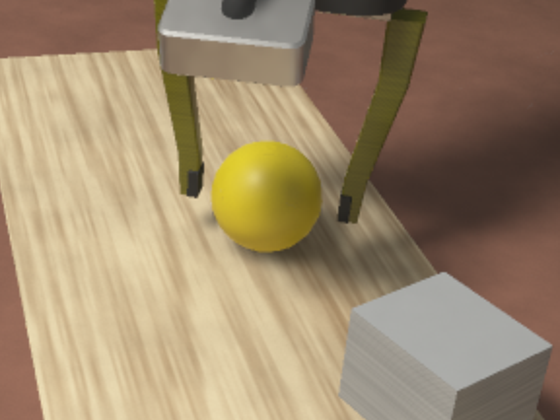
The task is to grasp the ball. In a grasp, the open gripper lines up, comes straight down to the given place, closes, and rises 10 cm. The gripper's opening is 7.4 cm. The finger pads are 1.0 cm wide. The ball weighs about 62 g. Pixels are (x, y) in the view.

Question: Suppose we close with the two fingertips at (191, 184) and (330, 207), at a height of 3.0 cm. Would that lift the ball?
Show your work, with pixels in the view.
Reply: Way in: clear.
The fingers overlap it by 2.8 cm from their tips.
Width at the pads: 5.8 cm
Once gripped, the pads press on it about 5° from head-on.
Weight: about 62 g
Center of mass: (266, 196), 0.2 cm horizontally from the middle of where it's gripped
The pads can hold that.
Answer: Yes.
